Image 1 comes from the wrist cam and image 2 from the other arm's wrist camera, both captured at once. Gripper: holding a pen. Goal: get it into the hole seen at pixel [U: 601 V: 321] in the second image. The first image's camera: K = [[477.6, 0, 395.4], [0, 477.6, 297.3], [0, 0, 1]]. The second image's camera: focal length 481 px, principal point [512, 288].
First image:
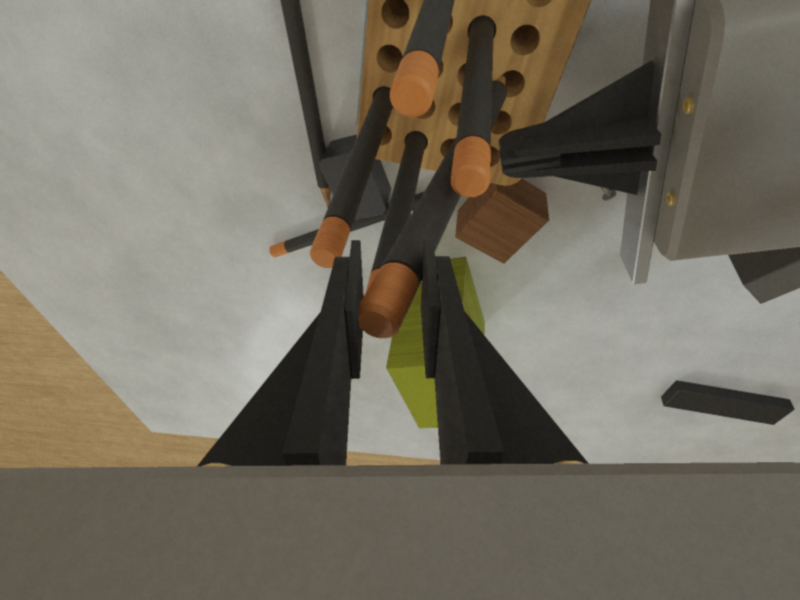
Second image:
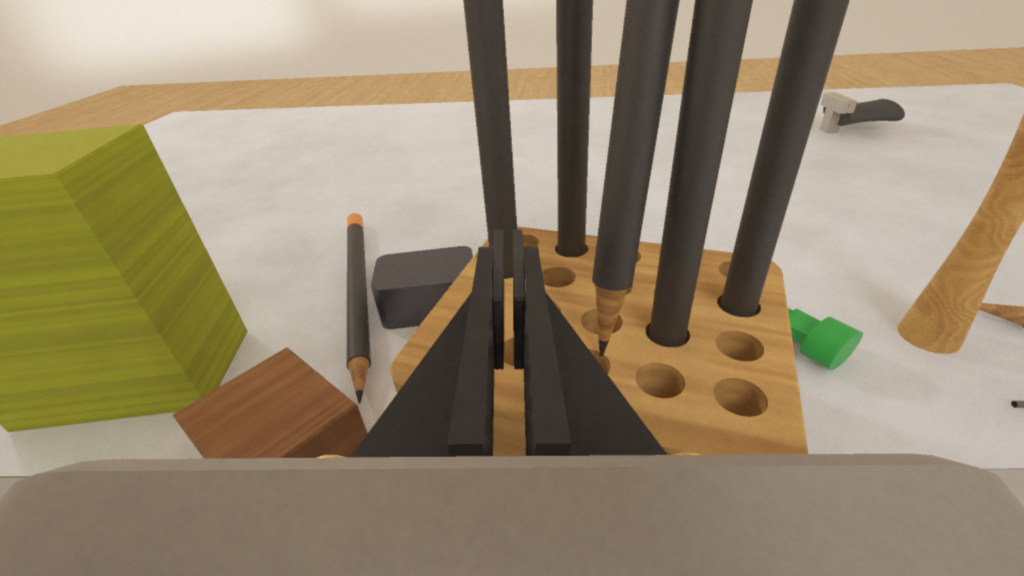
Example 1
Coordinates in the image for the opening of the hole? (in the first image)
[470, 75]

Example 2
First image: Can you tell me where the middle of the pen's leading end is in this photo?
[503, 75]

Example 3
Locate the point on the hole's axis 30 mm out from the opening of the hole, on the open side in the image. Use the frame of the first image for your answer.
[467, 108]

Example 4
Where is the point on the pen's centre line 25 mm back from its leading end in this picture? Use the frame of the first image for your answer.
[492, 97]

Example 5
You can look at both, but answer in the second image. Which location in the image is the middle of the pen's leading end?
[601, 355]

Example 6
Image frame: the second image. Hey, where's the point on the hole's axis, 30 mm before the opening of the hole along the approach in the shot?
[607, 219]

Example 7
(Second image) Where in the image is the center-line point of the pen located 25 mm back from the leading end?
[615, 259]

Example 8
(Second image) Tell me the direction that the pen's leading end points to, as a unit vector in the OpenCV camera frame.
[-0.04, 0.89, 0.45]

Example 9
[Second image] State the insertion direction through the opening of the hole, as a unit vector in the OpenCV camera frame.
[0.06, 0.81, 0.58]

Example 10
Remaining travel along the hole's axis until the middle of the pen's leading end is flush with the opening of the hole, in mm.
0.2 mm

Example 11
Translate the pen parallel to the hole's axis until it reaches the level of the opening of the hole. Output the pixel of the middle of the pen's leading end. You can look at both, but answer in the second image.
[601, 356]

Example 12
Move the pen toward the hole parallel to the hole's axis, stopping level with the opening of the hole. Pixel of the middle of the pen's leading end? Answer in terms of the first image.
[503, 75]

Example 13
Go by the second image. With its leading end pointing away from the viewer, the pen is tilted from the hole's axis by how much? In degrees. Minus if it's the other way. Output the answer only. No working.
-10

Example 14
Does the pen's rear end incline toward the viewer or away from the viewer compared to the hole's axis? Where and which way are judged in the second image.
Away

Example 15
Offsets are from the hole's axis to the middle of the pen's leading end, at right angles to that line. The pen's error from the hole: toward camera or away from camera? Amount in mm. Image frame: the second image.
Toward camera, 13.2 mm.

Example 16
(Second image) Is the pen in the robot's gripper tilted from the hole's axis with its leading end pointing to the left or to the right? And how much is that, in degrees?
4 deg left

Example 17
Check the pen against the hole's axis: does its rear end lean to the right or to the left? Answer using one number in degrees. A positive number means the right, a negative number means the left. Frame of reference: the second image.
4
